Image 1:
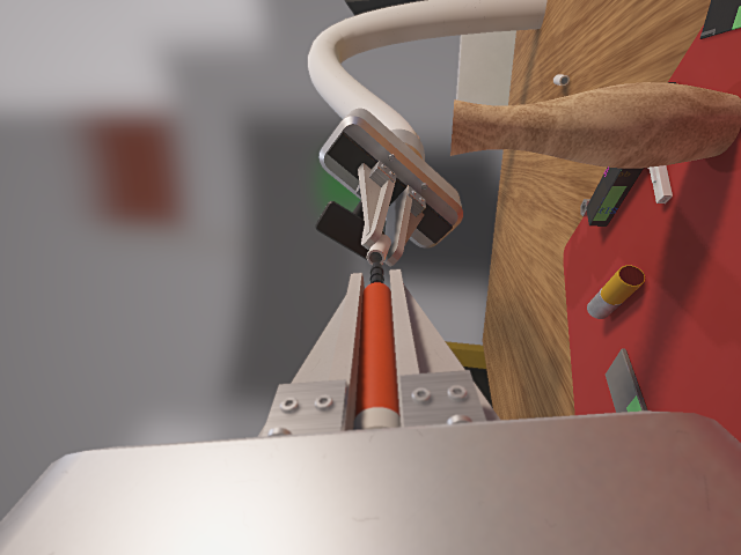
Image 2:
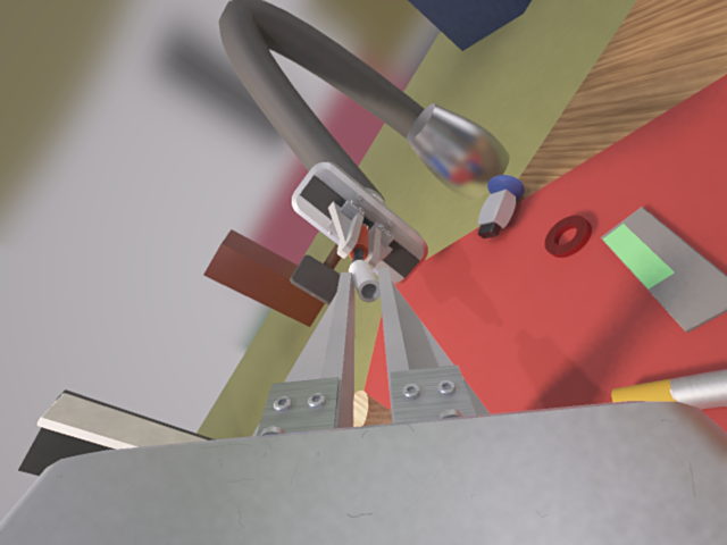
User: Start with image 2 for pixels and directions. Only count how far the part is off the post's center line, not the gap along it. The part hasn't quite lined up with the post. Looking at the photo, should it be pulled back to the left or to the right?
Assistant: It should be pulled back to the left.

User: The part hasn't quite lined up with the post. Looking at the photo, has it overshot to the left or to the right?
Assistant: It has overshot to the right.

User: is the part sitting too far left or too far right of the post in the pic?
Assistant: too far right

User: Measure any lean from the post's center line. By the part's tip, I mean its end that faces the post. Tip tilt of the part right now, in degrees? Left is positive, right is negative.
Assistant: +10°

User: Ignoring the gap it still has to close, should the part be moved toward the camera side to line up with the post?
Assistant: No
